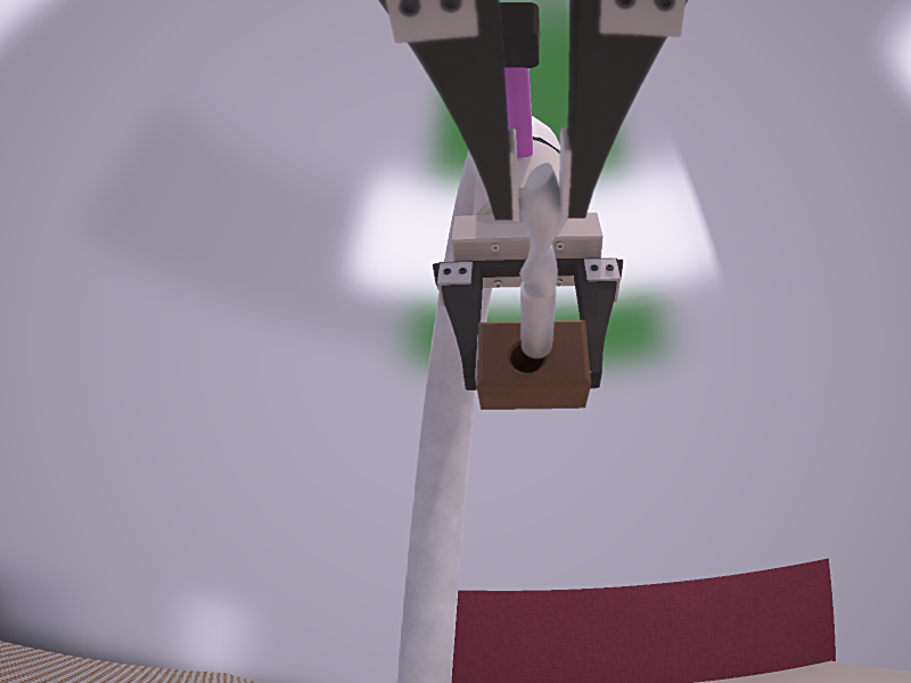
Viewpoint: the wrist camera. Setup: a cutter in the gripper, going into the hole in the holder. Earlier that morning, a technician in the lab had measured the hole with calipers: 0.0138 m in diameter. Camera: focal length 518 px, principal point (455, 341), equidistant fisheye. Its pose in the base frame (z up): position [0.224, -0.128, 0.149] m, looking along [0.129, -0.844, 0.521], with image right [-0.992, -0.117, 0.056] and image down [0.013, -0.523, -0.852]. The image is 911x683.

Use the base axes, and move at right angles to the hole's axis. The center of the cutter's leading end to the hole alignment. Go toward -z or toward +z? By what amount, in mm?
4.1 mm -z
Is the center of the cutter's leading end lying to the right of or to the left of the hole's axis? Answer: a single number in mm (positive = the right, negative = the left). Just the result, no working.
+3.8
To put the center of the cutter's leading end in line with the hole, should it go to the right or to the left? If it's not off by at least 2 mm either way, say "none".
Left
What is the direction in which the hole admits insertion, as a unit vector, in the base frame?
[0.00, -1.00, 0.00]
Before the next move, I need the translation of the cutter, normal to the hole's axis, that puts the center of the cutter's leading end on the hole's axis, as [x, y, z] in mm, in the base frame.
[4.0, 0.0, -4.1]
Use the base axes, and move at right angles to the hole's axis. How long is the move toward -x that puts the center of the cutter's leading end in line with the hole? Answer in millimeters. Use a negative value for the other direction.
-4.0
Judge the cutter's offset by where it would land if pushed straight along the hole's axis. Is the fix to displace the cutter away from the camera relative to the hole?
No
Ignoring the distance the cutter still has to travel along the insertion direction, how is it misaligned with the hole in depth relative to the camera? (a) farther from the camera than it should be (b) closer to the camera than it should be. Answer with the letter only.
a
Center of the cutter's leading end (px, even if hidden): (536, 346)
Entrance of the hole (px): (527, 356)
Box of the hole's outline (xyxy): [510, 342, 544, 371]
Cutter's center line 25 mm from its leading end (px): (537, 311)
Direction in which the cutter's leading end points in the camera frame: [0.12, 0.52, 0.85]
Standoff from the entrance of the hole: 1.3 mm
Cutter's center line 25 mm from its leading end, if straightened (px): (537, 311)
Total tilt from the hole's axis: 0°
